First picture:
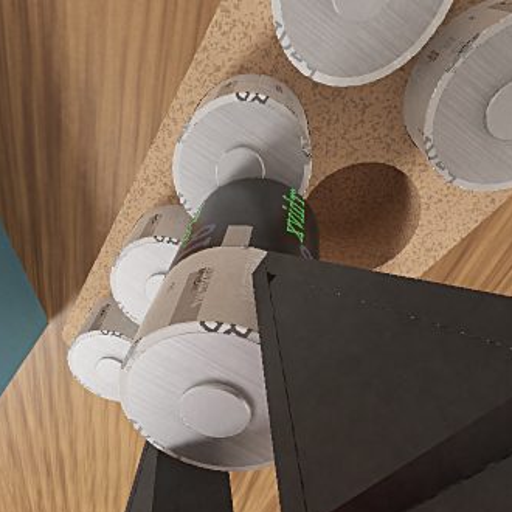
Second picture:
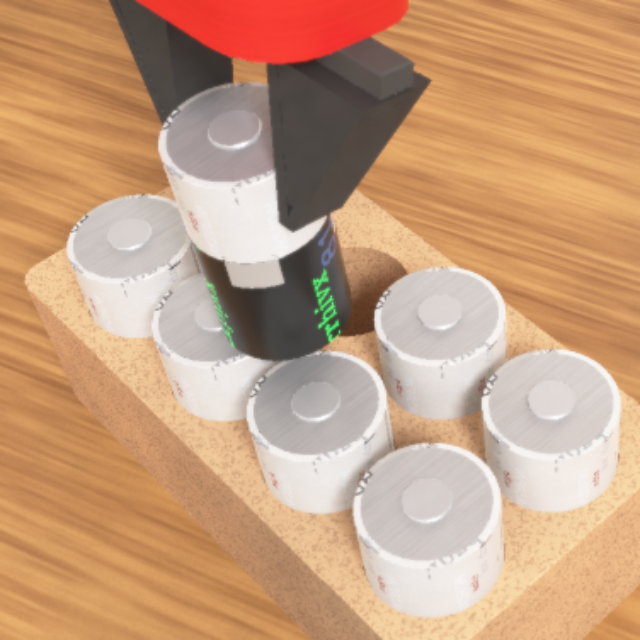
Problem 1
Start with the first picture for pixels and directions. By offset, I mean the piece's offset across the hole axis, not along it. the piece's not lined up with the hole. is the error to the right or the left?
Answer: to the left
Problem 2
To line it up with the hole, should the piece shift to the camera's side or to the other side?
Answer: the other side
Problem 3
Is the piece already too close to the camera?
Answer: Yes
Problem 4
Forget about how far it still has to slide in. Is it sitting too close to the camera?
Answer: Yes
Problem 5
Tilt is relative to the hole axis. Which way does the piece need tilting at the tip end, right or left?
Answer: Left
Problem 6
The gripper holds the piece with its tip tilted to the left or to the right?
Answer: The tip is tilted to the right.
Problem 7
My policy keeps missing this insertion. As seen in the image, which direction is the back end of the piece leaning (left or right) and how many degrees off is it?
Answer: Left, 2 degrees
